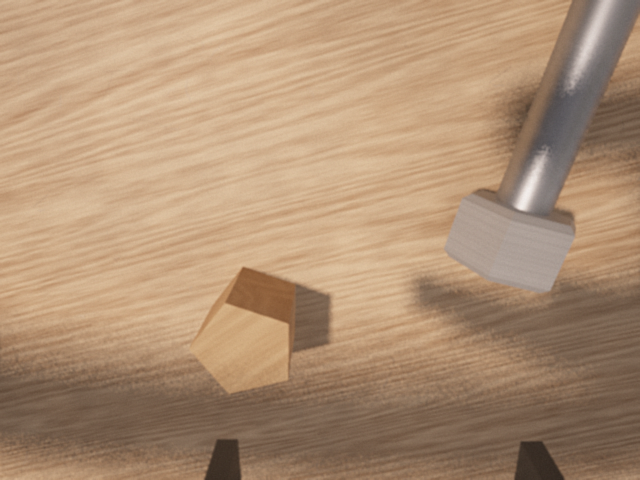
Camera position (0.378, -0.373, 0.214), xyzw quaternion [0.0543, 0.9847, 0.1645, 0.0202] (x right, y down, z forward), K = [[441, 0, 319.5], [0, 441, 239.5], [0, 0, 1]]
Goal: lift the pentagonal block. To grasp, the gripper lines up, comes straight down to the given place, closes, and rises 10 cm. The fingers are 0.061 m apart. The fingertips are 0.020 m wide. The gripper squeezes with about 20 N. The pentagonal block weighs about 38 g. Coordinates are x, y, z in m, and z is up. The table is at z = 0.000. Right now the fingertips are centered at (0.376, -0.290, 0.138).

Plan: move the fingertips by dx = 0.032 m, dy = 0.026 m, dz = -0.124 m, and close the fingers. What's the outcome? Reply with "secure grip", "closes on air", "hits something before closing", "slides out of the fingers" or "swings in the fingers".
hits something before closing

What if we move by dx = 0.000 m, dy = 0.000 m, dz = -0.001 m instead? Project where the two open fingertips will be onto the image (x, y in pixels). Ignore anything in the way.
(241, 471) and (513, 473)

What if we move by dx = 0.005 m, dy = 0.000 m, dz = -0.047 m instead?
(254, 355) and (441, 355)

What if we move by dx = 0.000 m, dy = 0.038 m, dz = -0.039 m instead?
(282, 465) and (465, 466)
